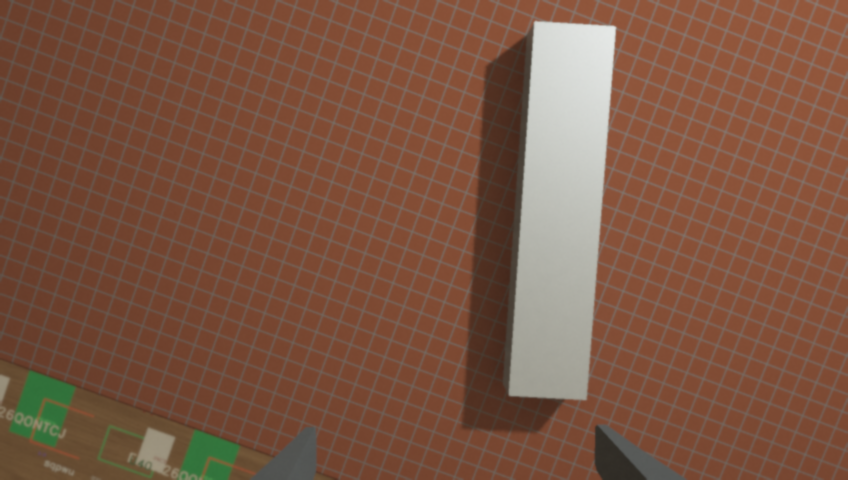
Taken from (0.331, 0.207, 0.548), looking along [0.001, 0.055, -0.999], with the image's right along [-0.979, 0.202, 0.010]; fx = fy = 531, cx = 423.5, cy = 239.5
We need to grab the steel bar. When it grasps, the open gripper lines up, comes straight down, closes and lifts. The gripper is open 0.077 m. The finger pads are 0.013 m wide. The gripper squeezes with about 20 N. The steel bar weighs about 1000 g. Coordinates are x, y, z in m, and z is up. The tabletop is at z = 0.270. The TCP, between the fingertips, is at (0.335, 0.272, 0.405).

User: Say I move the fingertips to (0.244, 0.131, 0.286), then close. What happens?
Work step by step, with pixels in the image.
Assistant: Open fingertips: (484, 21) and (642, 21)
Their height above the table: 0.016 m
Way in: clear.
The fingers overlap it by 0.003 m from their tips.
Width at the pads: 0.038 m
Once gripped, the pads press on it head-on.
Weight: about 1000 g
Center of mass: (556, 214), 0.090 m horizontally from the middle of where it's gripped
That's more twist than the pads can resist.
Answer: It swings in the fingers, since they grip too far from its center of mass.

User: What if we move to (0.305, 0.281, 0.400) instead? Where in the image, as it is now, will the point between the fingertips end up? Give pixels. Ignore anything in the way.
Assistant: (562, 446)

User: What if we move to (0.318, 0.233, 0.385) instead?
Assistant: (477, 285)

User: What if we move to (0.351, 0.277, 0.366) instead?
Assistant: (405, 418)

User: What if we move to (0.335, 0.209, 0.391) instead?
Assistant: (410, 221)

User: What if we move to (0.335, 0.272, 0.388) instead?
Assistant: (449, 422)

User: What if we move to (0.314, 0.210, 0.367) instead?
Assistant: (469, 210)
